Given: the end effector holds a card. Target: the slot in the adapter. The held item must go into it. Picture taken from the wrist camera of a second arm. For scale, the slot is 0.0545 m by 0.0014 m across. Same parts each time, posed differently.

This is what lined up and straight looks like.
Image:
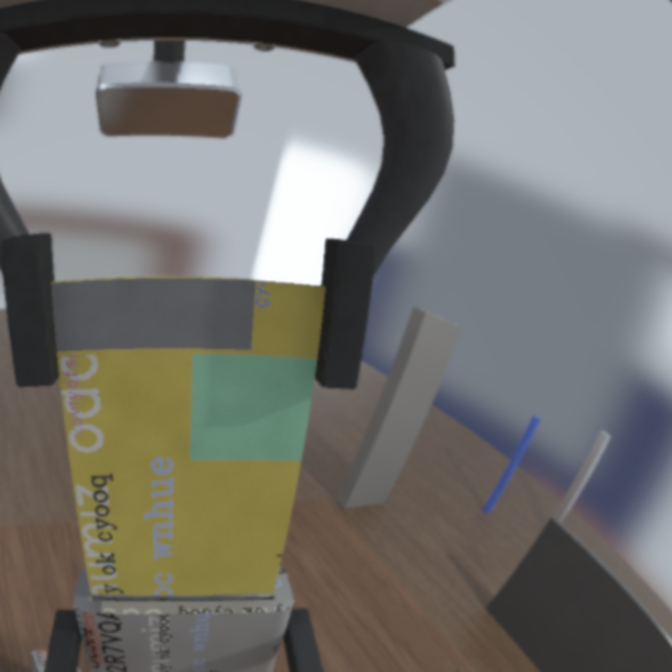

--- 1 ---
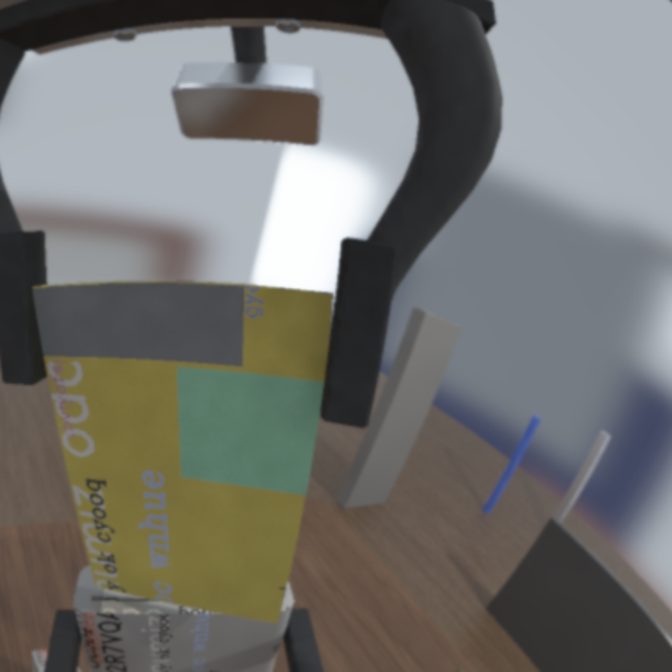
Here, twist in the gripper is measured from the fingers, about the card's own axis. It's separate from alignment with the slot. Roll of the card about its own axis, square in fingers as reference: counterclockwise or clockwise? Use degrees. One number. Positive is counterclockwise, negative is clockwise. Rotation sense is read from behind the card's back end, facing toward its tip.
0
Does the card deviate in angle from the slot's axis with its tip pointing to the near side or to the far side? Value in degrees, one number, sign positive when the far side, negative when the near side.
4
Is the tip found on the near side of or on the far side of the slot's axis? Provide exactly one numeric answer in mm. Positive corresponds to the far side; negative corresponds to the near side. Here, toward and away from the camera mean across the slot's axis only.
-4.8

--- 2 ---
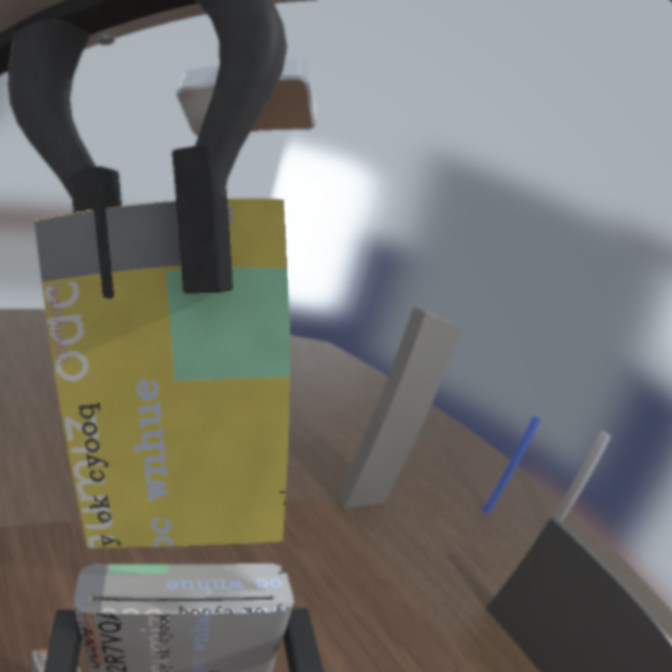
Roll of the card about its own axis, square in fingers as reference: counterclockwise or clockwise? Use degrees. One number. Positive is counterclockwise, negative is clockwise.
21
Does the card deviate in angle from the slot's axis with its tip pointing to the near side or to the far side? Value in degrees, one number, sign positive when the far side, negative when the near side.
-6
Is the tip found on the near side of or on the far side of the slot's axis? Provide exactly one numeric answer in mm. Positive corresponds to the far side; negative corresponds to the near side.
3.4

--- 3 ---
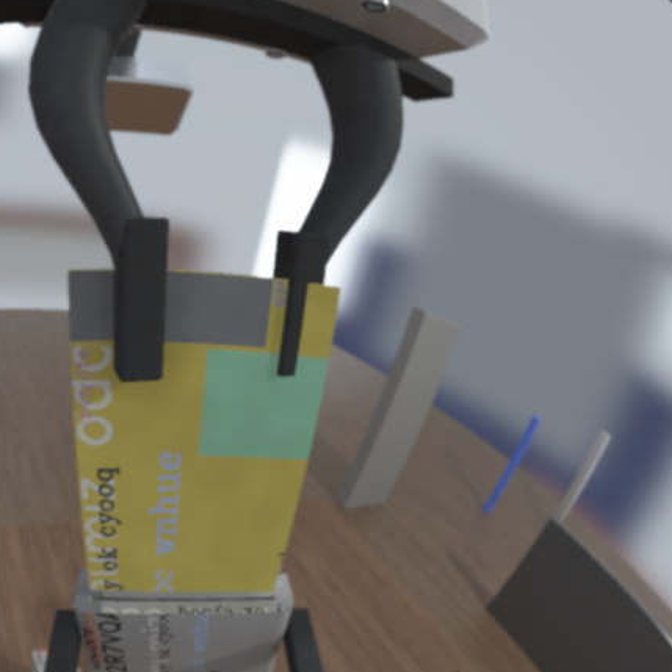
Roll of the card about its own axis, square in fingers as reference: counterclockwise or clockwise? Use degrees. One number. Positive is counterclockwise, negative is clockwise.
-14
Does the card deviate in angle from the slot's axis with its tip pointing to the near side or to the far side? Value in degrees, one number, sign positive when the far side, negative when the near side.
0
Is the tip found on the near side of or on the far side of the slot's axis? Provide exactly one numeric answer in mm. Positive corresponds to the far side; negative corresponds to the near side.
0.1

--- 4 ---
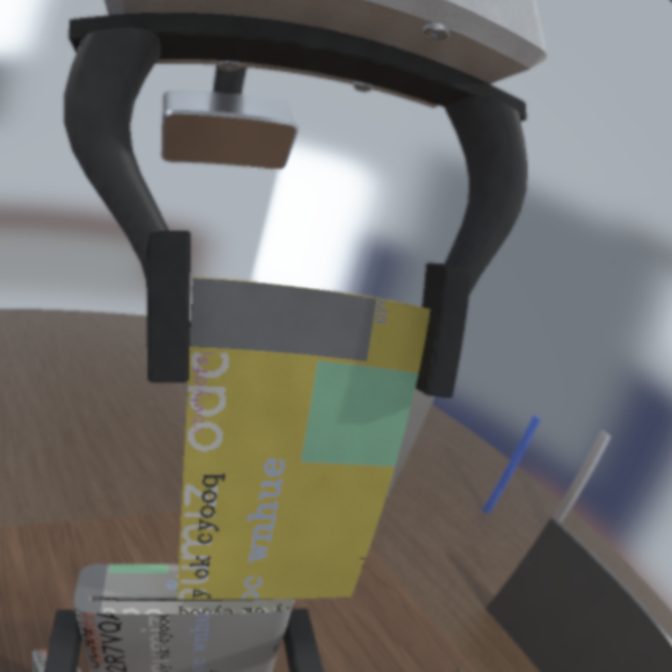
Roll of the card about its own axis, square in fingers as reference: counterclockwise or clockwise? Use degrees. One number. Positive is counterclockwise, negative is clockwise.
0
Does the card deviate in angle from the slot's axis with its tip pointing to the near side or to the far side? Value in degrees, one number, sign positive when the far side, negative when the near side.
-3
